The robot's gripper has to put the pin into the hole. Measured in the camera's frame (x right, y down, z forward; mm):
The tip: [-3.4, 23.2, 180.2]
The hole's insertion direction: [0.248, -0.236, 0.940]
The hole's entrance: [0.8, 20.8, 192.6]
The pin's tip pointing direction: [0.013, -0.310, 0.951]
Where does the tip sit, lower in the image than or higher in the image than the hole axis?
higher

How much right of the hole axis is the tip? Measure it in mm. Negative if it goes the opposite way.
-0.9

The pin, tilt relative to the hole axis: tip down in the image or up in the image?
up

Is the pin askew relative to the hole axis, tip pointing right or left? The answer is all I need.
left
